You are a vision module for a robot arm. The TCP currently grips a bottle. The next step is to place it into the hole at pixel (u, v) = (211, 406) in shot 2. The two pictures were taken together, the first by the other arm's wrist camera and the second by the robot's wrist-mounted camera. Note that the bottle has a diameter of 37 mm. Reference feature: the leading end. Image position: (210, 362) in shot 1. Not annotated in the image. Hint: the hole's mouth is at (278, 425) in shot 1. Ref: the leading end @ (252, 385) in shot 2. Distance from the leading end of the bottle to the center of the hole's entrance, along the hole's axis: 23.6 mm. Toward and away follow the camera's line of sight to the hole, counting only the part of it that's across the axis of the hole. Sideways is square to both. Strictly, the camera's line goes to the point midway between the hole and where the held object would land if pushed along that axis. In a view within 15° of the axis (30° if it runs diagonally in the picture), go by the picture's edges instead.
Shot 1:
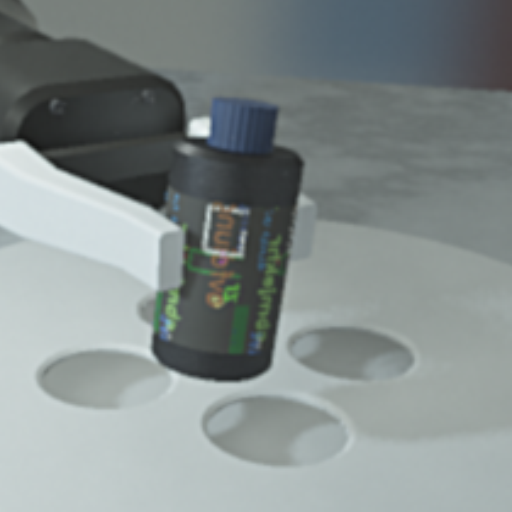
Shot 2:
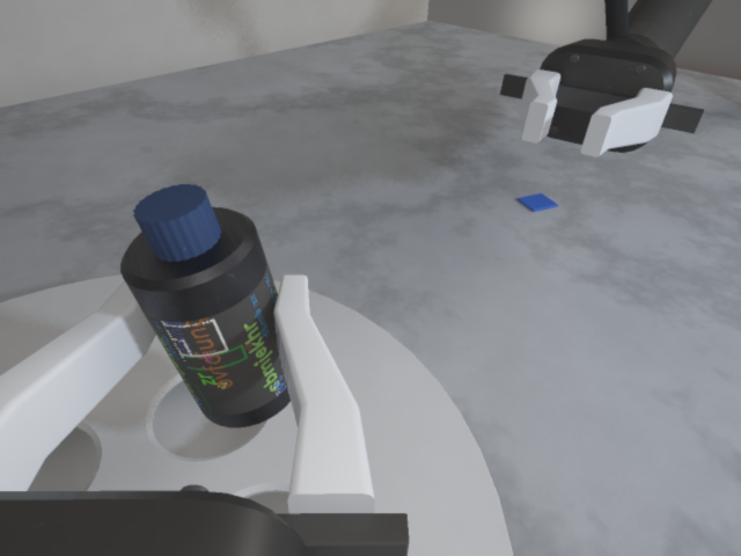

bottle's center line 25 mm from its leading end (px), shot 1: (221, 282)
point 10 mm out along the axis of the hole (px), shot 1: (280, 397)
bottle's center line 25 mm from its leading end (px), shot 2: (230, 337)
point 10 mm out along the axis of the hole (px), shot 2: (206, 389)
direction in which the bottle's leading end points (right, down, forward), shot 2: [0.11, 0.75, 0.65]
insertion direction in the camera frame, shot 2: [-0.03, 0.79, 0.61]
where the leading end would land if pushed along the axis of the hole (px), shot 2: (259, 425)
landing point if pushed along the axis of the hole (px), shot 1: (207, 429)
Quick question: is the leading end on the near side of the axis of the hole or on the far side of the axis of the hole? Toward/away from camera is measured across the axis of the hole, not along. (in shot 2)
near side
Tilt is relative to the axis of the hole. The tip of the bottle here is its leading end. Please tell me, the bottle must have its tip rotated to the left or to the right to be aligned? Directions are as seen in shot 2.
To the left.
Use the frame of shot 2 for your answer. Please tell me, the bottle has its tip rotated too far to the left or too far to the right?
Too far to the right.
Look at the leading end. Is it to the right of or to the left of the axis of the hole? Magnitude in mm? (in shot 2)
16 mm right
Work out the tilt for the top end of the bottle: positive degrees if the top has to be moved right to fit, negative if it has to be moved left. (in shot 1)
-5°
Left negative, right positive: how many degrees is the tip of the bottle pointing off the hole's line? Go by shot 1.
-5°
